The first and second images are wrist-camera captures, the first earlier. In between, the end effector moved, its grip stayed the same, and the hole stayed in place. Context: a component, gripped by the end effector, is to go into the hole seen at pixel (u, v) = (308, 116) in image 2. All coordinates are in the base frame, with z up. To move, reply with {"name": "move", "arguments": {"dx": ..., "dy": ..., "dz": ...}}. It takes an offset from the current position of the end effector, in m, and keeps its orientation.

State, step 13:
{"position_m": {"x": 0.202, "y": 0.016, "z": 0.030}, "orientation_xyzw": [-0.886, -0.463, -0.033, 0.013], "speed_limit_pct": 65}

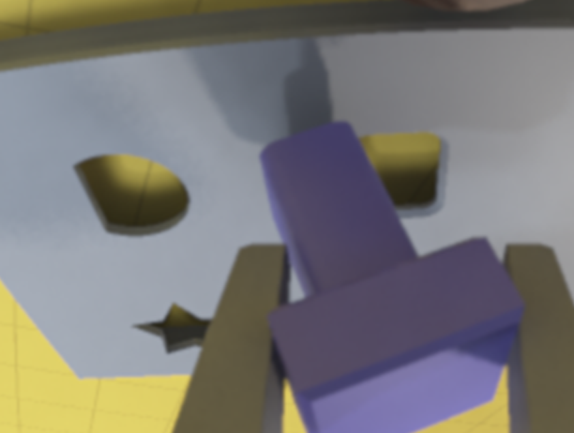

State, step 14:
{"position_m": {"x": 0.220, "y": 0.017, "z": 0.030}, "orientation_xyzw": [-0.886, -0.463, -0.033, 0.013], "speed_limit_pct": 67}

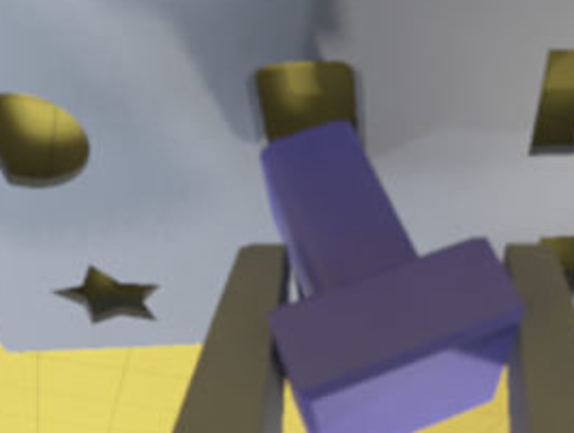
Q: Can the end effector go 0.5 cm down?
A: {"name": "move", "arguments": {"dx": 0.000, "dy": 0.000, "dz": -0.005}}
